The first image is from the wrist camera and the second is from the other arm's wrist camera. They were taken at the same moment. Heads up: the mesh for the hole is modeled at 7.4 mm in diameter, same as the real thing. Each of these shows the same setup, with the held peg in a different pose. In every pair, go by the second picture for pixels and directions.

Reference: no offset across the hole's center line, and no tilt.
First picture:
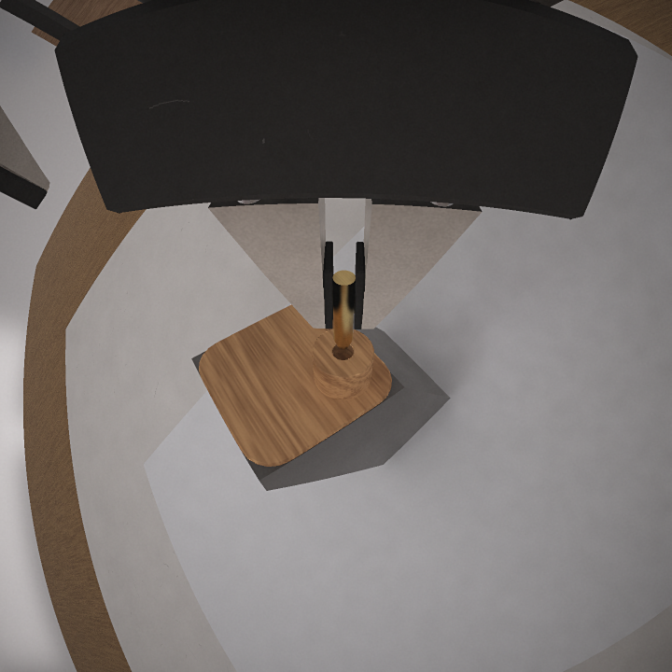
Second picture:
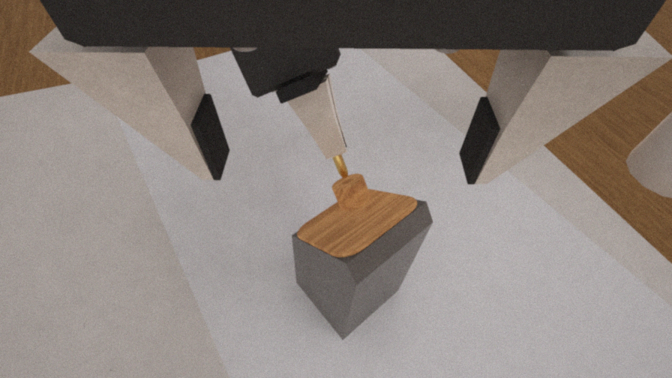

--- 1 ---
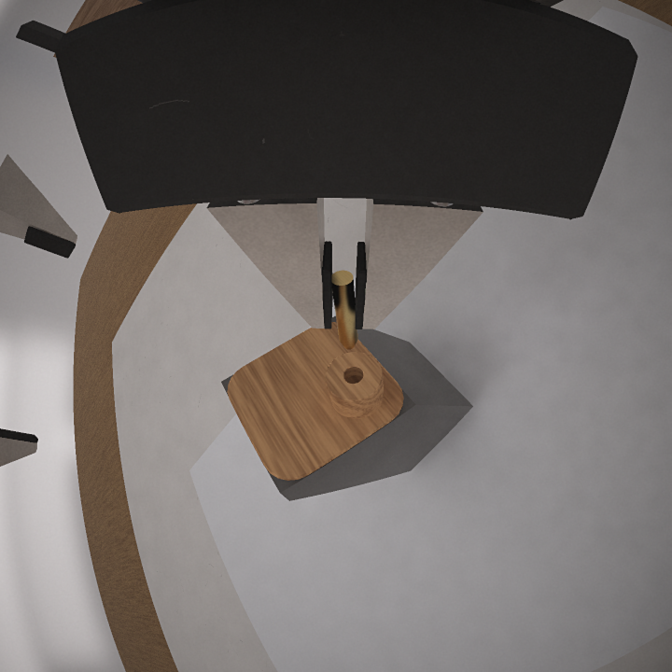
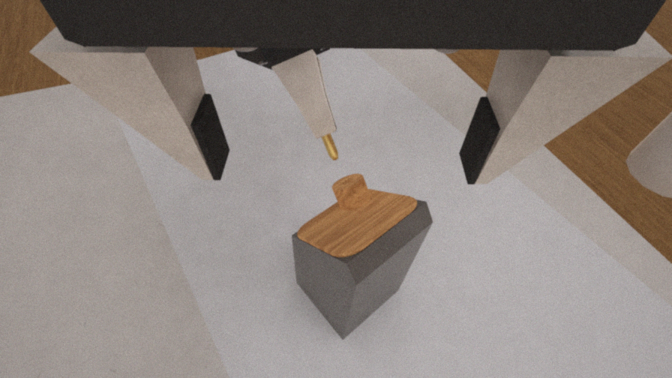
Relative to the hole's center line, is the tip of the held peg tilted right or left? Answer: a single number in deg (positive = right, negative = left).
0
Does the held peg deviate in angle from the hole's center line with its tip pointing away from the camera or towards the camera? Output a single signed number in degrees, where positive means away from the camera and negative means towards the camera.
-2
